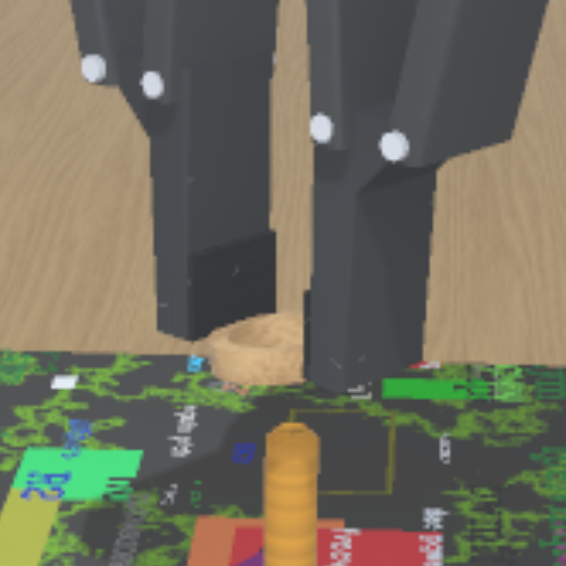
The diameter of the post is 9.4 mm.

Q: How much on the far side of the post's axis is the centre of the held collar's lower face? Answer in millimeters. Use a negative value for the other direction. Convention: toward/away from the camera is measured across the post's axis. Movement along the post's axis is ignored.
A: -1.2
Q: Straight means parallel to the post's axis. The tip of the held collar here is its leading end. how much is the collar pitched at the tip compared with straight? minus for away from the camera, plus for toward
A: +5°
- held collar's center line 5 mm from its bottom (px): [284, 336]
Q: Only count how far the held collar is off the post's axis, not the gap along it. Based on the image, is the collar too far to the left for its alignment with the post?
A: Yes
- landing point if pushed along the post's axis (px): [286, 430]
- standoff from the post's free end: 12.5 mm
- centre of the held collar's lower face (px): [287, 364]
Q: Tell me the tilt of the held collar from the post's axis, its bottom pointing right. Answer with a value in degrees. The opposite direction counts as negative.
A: 6
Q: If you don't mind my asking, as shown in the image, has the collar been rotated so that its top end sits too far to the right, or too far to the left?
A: Its top end sits 6° too far to the left.
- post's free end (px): [292, 428]
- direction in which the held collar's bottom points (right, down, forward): [0.08, 0.97, 0.23]
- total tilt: 8°
